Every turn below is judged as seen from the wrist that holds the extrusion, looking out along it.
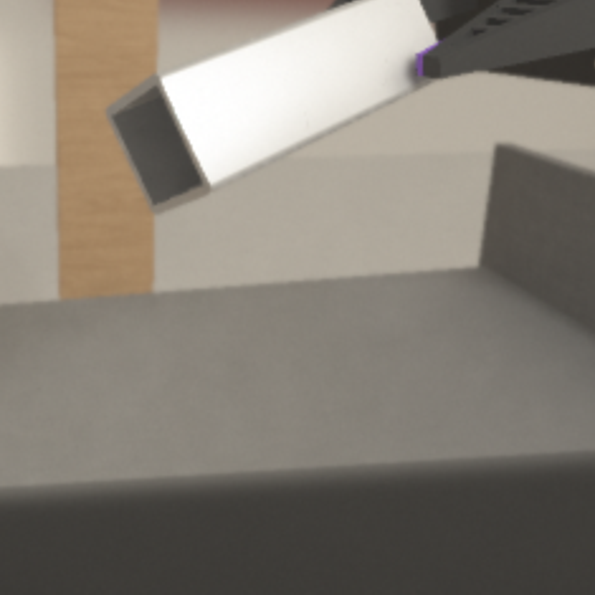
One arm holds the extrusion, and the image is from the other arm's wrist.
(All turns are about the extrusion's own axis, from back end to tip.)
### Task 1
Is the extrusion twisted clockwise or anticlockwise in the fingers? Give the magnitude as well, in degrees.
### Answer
Clockwise, 27°
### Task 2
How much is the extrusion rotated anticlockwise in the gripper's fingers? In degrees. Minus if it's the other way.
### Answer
-27
